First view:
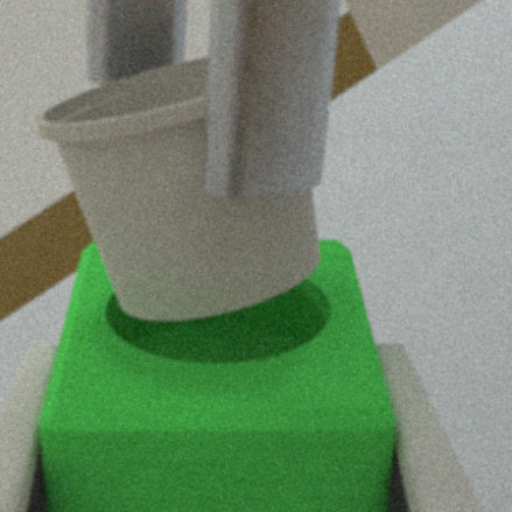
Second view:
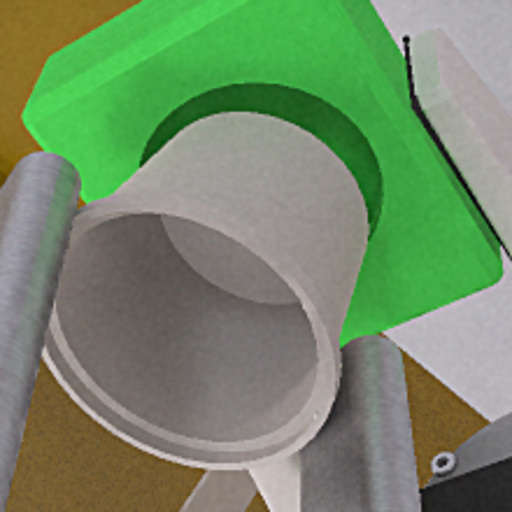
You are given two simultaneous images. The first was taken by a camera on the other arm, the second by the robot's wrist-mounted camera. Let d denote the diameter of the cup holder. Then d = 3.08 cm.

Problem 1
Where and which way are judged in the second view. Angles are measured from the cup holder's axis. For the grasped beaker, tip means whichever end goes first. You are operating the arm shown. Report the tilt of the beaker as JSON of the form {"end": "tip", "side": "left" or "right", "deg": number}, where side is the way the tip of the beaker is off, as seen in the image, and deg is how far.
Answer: {"end": "tip", "side": "right", "deg": 15}
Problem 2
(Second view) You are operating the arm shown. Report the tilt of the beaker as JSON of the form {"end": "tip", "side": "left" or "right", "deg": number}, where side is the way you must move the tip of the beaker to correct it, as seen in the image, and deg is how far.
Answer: {"end": "tip", "side": "left", "deg": 15}
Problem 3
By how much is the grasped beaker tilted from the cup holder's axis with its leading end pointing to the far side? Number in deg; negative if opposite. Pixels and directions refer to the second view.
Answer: -3
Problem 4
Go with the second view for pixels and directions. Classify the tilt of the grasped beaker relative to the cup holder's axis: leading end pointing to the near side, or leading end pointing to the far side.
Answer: Near side
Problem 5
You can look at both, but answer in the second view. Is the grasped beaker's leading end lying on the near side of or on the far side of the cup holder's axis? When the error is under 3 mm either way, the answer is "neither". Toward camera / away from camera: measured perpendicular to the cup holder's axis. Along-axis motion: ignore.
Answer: neither
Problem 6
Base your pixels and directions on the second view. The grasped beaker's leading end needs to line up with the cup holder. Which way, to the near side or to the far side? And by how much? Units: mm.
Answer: 0.1 mm to the far side
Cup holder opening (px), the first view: (217, 306)
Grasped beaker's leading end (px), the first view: (219, 277)
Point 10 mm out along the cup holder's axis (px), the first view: (217, 240)
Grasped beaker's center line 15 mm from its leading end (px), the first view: (192, 172)
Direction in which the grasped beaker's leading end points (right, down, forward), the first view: [0.23, 0.92, 0.32]
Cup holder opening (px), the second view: (258, 193)
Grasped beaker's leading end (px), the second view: (258, 213)
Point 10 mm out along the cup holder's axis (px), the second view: (252, 238)
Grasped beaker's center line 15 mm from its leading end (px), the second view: (214, 282)
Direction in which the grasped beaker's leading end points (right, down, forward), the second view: [0.38, -0.58, 0.72]
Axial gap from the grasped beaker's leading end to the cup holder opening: 4.5 mm
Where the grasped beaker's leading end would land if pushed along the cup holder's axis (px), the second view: (260, 193)
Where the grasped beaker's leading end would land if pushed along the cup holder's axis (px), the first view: (219, 307)
